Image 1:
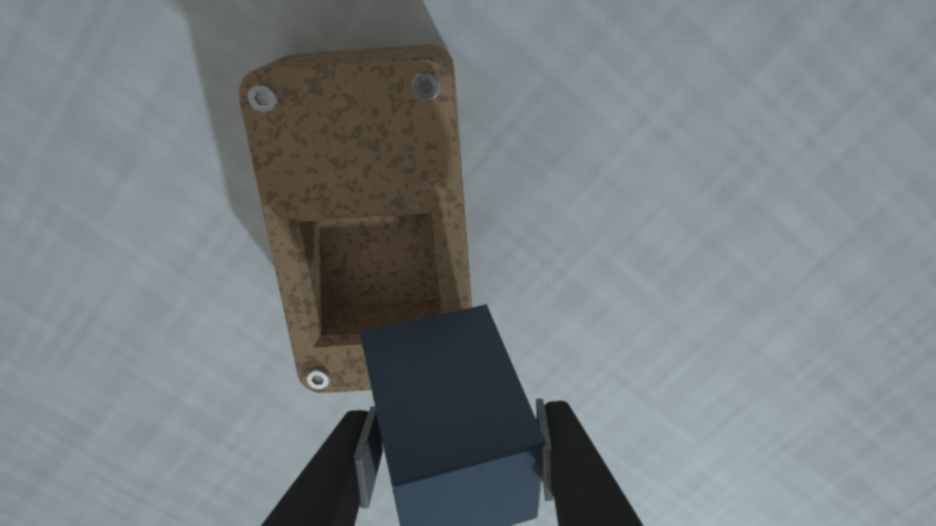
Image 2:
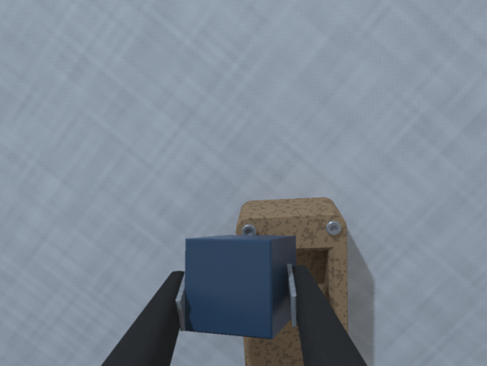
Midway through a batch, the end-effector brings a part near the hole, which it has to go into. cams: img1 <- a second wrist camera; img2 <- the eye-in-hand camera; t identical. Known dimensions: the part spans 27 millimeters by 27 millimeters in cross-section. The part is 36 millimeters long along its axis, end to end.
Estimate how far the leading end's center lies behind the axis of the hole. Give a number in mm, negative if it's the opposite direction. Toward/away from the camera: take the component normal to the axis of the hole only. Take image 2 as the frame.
-13

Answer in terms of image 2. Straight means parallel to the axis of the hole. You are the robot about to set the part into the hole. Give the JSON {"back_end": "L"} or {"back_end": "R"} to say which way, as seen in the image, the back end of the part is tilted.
{"back_end": "L"}

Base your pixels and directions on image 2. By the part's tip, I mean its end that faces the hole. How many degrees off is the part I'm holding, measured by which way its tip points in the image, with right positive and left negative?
14.2°

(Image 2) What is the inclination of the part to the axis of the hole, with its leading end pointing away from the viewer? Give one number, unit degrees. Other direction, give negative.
+18.4

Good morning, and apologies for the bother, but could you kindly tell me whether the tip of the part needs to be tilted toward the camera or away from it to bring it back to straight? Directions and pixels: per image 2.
Toward

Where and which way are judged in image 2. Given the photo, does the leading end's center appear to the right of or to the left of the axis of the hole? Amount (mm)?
12 mm left

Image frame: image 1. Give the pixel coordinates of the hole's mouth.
(373,280)

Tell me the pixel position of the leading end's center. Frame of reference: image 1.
(427,357)

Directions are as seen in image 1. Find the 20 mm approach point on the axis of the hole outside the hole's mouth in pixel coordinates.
(360,323)

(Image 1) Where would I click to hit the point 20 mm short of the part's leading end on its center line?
(450,432)

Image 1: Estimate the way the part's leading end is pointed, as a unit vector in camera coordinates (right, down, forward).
[-0.27, -0.64, 0.72]

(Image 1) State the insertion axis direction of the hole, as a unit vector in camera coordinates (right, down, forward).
[-0.01, -0.41, 0.91]

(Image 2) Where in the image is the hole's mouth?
(292,287)

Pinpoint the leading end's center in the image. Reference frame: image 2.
(260,271)

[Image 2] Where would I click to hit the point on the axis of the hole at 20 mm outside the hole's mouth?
(296,313)

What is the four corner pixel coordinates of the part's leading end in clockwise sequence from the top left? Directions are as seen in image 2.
(228,236), (294,237), (295,310), (228,305)

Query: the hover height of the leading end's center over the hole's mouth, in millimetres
13

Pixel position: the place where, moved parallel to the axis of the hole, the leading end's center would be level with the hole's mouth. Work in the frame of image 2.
(261,257)

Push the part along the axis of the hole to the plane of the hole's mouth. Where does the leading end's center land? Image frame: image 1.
(430,327)

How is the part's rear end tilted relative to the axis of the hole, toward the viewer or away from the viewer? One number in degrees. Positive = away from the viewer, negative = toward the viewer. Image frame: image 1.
+14.2

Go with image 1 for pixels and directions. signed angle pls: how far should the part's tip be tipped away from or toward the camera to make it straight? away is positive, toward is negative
+14.2°

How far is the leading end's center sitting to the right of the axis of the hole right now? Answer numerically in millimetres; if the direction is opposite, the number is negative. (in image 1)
+15

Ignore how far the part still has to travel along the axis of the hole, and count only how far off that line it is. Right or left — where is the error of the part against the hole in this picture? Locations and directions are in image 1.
Right
